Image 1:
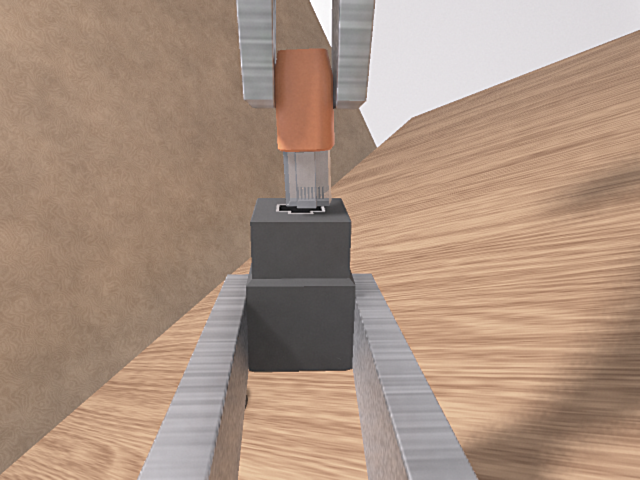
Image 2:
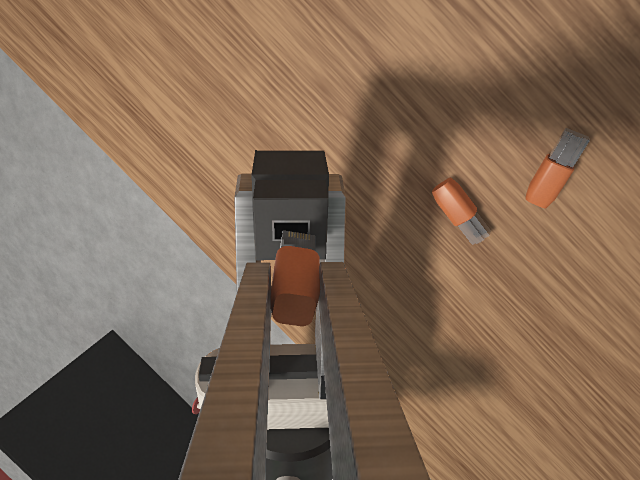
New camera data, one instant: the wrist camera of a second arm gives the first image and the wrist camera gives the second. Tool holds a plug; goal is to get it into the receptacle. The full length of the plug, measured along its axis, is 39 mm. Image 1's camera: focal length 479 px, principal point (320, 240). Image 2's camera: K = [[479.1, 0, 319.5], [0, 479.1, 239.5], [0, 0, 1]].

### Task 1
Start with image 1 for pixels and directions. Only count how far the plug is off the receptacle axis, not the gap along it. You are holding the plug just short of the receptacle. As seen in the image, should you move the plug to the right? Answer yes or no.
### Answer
No
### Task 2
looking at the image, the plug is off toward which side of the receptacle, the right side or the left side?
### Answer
the right side
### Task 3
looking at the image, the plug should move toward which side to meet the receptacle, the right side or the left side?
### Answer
the left side
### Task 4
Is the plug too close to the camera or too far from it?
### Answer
Too close
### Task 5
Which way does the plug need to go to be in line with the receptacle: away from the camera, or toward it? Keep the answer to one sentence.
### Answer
It needs to go away from the camera.
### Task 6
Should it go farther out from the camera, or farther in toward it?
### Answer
Farther out from the camera, 2.8 mm.
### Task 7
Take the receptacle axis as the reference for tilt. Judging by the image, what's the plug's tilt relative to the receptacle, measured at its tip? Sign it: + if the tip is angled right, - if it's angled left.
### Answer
3°
